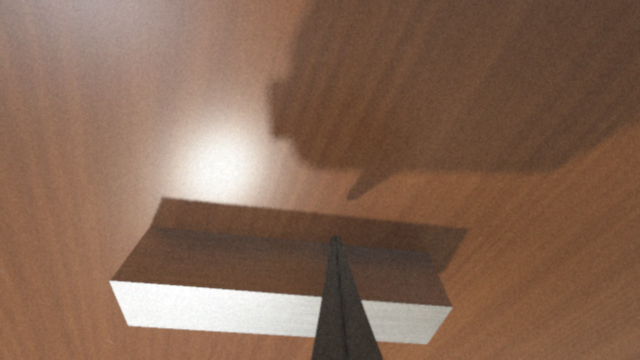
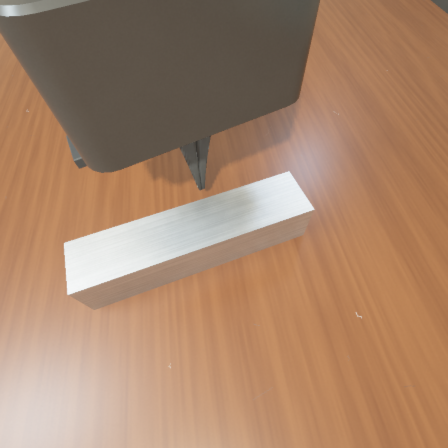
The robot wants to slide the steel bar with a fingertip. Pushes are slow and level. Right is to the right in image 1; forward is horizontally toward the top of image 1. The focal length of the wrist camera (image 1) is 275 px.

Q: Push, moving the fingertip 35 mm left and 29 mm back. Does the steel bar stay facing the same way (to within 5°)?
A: No
